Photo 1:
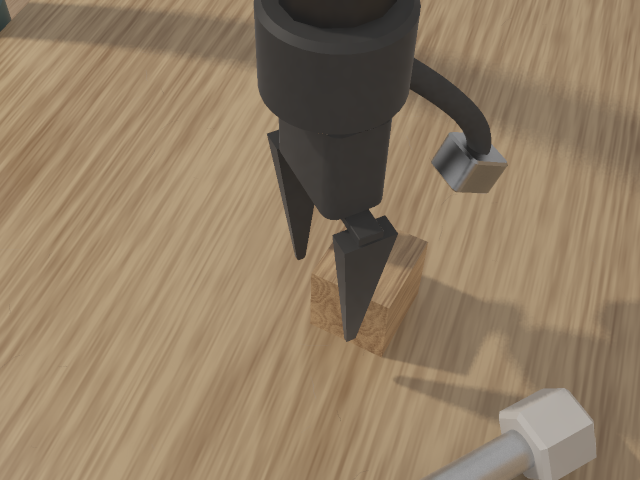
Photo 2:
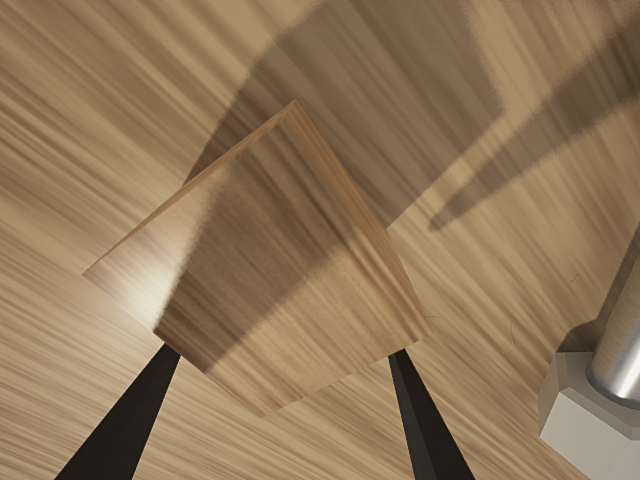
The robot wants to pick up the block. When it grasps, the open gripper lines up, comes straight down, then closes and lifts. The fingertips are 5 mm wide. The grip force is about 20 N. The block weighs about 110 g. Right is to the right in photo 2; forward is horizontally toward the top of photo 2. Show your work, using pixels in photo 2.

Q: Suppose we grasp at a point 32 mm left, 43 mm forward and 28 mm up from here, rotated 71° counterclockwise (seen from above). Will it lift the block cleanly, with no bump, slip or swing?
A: Open fingertips: [90, 392] and [106, 103]
Their height above the table: 63 mm
Way in: clear.
Between the pads: nothing. They close 5 mm short of it.
Answer: No.
